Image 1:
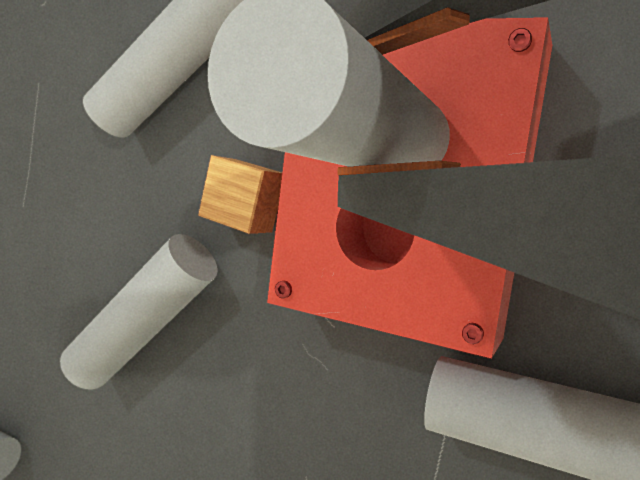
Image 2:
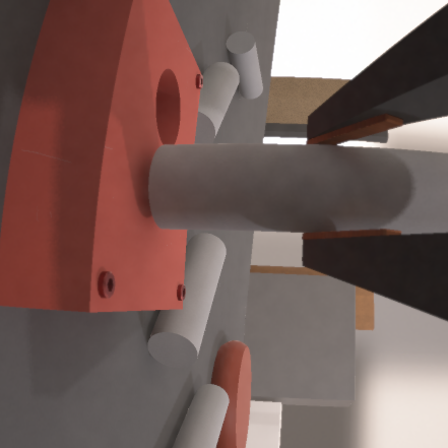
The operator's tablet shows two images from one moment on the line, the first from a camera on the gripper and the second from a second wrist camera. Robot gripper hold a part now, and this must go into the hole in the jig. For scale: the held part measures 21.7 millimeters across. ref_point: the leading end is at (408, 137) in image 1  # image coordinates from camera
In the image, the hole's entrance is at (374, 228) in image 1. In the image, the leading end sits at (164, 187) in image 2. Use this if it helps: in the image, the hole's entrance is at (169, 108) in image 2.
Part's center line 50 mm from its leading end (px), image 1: (340, 102)
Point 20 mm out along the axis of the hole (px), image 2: (237, 107)
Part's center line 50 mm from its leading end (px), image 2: (363, 191)
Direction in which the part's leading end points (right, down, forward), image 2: [-1.00, -0.05, 0.08]
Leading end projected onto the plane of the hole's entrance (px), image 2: (150, 187)
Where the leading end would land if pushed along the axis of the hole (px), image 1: (412, 139)
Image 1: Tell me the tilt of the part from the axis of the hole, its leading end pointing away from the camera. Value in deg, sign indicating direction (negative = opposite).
2
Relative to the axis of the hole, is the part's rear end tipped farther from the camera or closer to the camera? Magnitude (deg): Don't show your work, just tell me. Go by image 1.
Closer, 2 degrees
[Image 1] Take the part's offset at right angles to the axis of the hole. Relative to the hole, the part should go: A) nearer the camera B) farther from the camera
B
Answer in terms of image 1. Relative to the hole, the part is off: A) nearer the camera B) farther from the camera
A
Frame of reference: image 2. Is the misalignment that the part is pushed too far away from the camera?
No
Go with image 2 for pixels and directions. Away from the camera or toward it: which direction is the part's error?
Toward the camera.
